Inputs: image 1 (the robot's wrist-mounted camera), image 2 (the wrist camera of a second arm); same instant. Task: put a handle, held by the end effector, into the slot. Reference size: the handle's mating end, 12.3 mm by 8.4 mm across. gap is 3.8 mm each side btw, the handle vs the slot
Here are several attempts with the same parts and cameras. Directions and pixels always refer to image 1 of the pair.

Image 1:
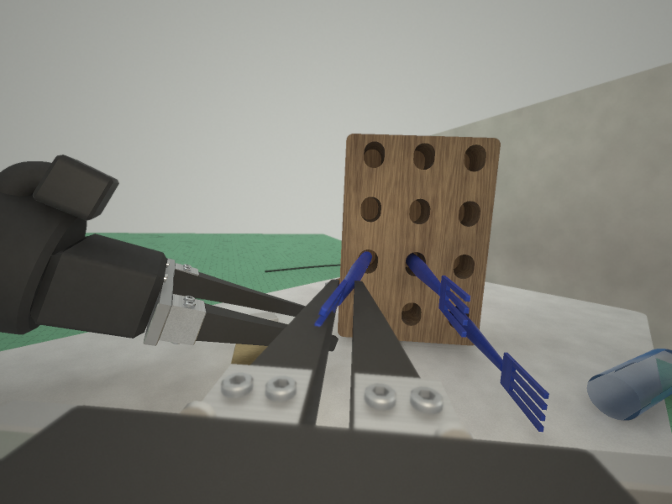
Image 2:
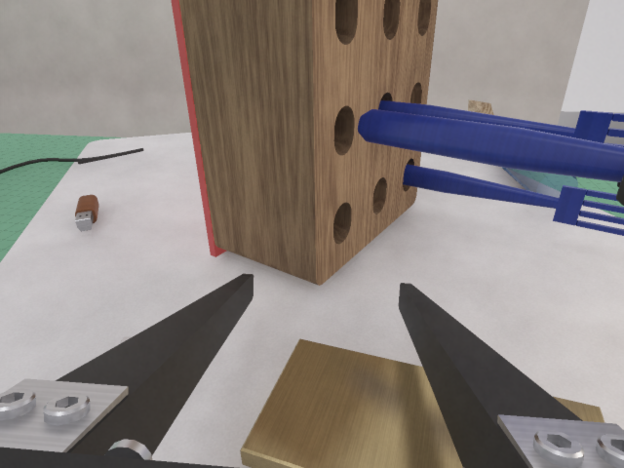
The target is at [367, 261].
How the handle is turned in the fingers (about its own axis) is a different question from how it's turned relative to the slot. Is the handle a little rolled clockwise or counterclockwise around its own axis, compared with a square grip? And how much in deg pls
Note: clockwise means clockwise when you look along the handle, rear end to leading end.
Clockwise, 19 deg
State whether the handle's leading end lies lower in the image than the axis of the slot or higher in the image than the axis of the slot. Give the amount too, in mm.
Higher, 4.3 mm
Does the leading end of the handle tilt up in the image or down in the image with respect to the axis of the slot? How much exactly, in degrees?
Down, 1 deg
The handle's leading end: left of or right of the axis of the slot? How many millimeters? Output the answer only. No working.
Left, 1.7 mm
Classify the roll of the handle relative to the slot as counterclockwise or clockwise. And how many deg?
Clockwise, 19 deg
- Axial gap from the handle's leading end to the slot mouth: 8.9 mm

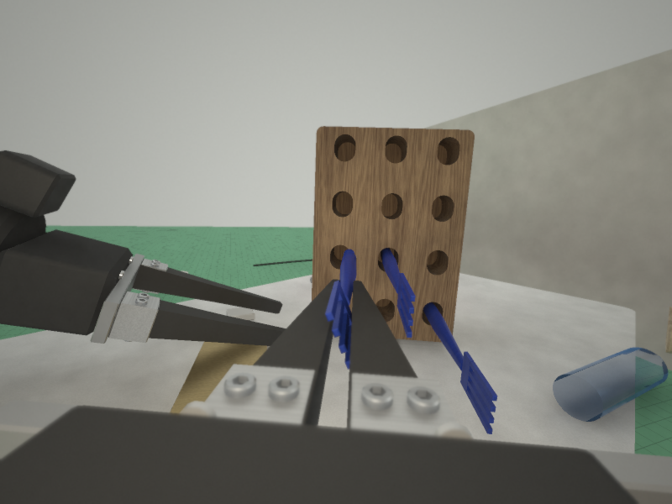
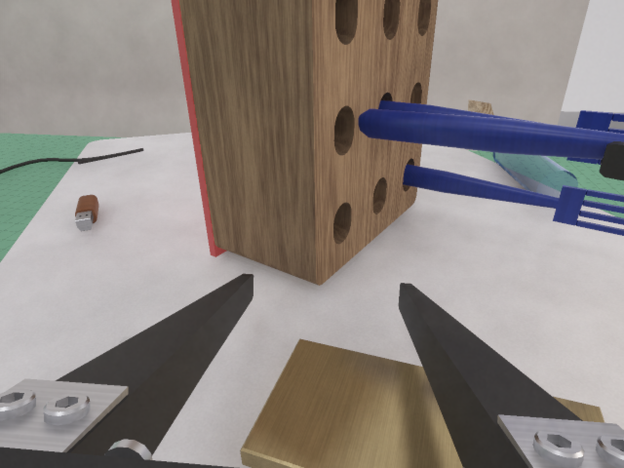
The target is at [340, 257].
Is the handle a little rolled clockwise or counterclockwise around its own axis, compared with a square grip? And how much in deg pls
Counterclockwise, 24 deg
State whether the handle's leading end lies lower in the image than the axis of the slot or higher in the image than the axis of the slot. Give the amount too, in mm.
Higher, 1.9 mm
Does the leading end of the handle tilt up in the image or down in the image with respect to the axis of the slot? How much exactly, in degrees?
Down, 1 deg
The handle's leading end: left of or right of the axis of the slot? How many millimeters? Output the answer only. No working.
Right, 8.1 mm
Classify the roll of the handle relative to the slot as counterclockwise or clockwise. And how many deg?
Counterclockwise, 24 deg
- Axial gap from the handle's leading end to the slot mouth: 3.3 mm

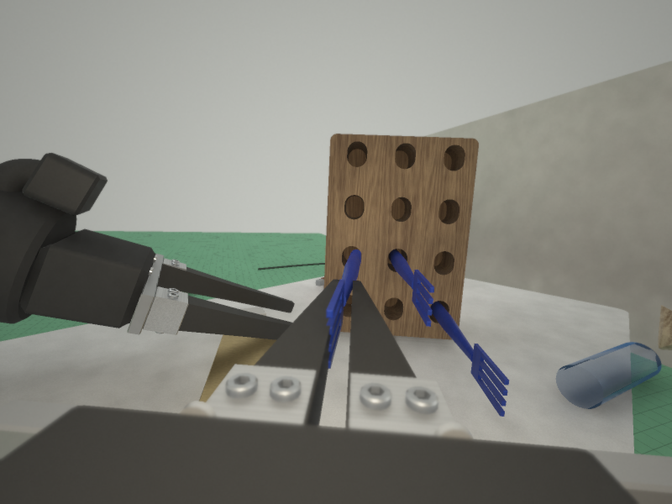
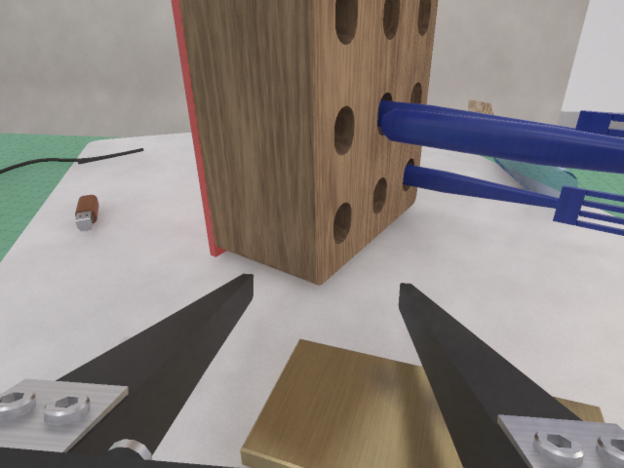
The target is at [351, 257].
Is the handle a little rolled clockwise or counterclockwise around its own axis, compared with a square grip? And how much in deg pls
0 deg
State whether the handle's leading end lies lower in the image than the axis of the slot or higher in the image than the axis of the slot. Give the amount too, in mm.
Higher, 3.9 mm
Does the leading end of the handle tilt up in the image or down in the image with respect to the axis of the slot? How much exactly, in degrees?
0 deg
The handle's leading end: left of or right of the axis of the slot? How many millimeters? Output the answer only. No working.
Right, 4.0 mm
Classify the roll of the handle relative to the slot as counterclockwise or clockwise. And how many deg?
0 deg
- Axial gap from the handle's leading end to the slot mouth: 15.6 mm

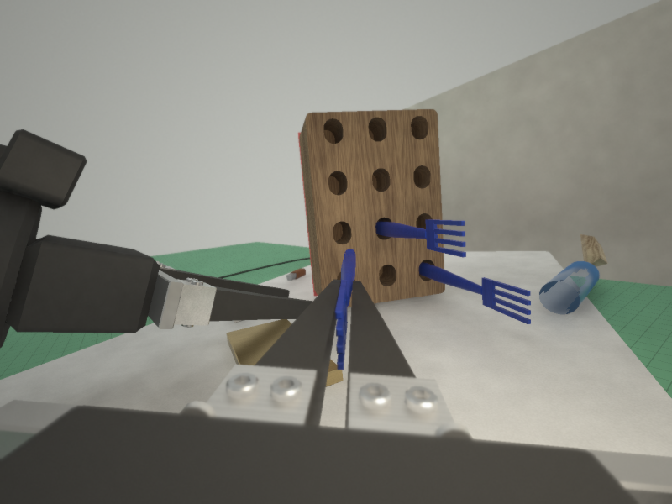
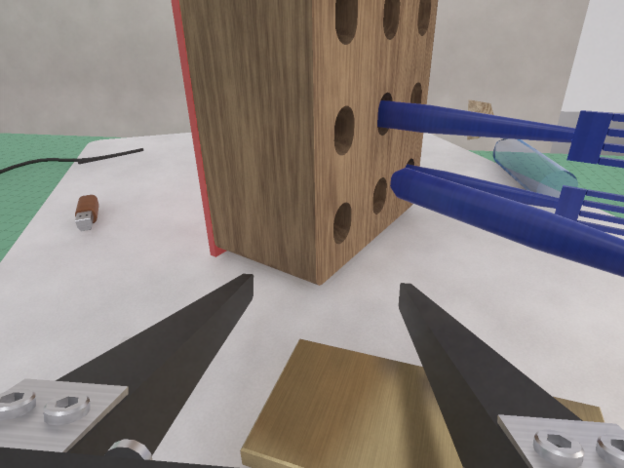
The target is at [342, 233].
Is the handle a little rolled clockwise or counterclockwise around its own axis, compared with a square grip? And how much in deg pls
Counterclockwise, 4 deg
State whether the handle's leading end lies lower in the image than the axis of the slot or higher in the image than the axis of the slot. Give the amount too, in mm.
Lower, 16.4 mm
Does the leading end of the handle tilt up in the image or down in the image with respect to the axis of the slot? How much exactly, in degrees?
Up, 2 deg
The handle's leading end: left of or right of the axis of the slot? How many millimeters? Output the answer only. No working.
Right, 1.4 mm
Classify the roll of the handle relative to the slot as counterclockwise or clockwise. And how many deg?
Clockwise, 3 deg
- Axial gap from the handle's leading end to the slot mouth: 23.4 mm

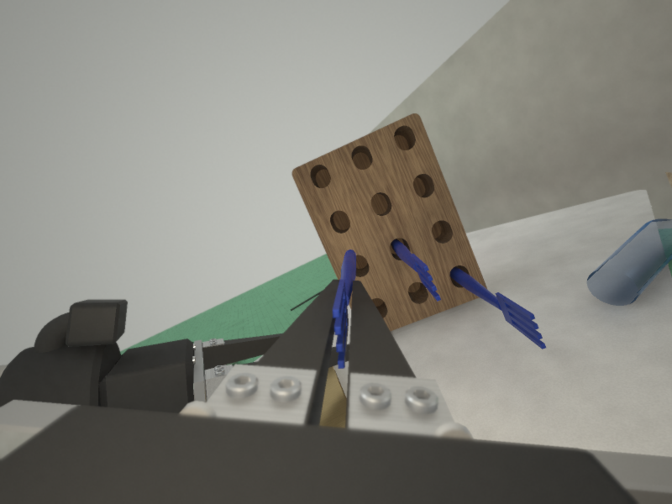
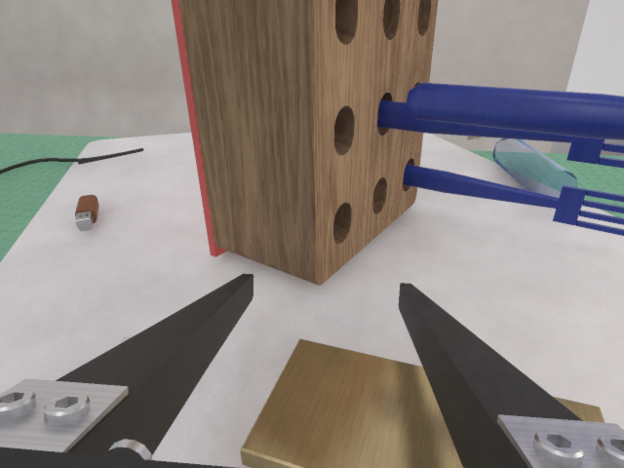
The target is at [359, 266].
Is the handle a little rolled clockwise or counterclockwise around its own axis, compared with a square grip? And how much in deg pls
Counterclockwise, 8 deg
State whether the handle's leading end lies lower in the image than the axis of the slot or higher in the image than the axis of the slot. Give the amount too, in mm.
Higher, 12.9 mm
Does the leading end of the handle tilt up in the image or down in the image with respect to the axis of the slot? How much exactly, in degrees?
0 deg
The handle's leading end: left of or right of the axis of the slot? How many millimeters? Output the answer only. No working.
Left, 6.8 mm
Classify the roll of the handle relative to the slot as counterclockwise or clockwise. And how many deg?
Clockwise, 18 deg
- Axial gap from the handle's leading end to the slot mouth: 26.8 mm
